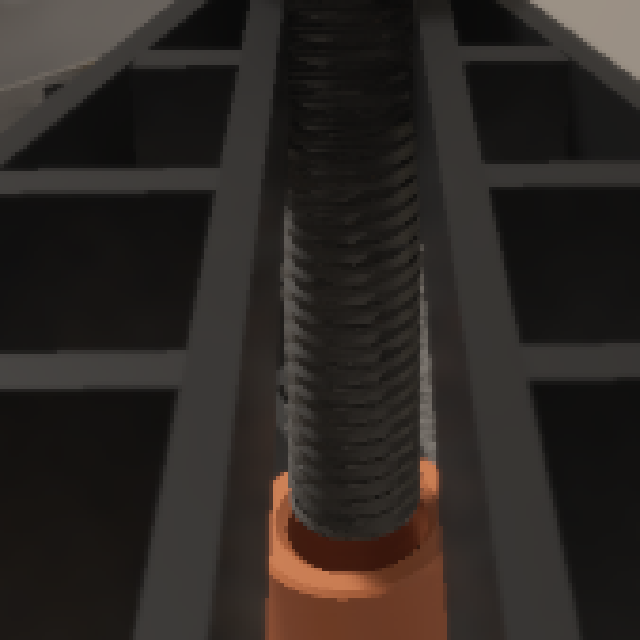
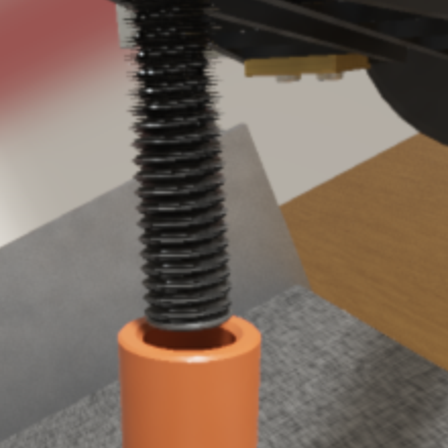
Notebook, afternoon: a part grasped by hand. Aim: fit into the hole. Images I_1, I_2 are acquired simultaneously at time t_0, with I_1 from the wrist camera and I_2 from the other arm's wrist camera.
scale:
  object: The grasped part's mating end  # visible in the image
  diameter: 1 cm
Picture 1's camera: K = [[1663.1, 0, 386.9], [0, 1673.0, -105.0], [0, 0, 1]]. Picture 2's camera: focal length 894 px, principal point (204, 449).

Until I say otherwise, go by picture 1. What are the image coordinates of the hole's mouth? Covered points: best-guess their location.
(356, 514)

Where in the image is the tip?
(354, 497)

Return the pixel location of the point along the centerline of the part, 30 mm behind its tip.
(350, 135)

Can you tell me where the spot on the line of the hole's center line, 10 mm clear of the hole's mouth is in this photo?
(344, 401)

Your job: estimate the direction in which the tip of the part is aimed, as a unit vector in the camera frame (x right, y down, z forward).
[0.00, 0.94, 0.35]

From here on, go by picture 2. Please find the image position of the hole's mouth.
(189, 332)

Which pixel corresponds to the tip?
(189, 319)

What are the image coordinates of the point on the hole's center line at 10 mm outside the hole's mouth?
(189, 243)

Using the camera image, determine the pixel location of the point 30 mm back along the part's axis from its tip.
(169, 20)

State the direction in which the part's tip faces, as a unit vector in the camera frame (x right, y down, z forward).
[0.06, 0.91, 0.41]

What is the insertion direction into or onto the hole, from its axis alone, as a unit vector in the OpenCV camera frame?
[0.00, 0.89, 0.45]

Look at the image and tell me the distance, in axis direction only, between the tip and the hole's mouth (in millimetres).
1.5 mm

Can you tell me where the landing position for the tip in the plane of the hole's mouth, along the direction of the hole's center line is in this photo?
(189, 332)

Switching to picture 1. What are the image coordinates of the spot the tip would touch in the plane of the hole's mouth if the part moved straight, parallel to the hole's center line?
(356, 514)

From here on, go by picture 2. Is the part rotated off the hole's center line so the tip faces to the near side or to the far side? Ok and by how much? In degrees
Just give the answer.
Near side, 3°

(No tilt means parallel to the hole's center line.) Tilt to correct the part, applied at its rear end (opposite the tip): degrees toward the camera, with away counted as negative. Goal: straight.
3°

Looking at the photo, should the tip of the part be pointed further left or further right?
It should be pointed further left.

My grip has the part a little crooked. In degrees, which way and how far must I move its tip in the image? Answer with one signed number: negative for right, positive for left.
4°
